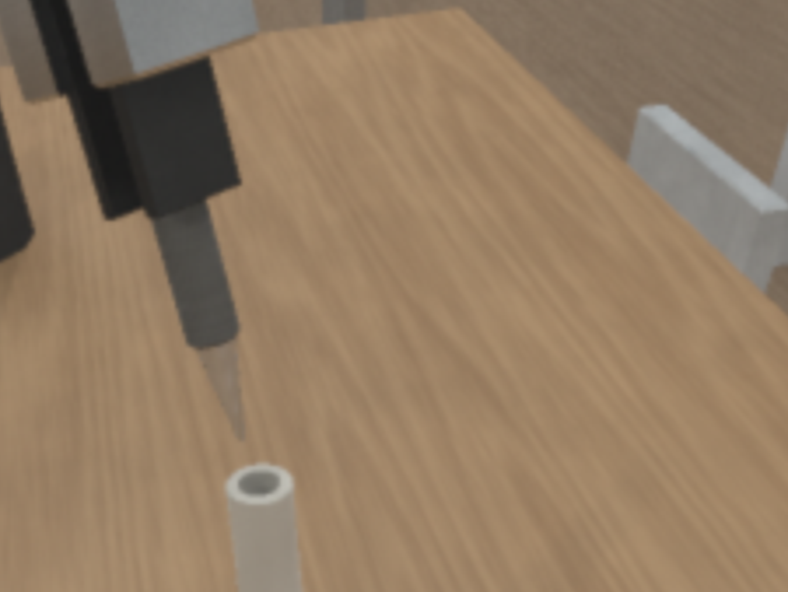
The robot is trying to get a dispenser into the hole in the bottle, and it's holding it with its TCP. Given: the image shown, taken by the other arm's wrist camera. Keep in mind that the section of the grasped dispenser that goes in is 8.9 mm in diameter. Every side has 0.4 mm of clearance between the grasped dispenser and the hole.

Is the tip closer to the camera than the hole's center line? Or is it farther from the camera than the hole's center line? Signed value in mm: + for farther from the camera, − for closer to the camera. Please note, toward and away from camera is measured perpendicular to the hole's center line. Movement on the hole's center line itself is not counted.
-1.8
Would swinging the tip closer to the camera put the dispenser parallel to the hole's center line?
no
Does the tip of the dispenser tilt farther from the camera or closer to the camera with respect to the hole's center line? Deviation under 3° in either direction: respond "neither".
closer
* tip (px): [242, 440]
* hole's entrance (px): [259, 483]
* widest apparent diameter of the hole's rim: 44 px
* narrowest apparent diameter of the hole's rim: 26 px
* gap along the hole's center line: 13.2 mm
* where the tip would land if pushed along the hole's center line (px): [247, 489]
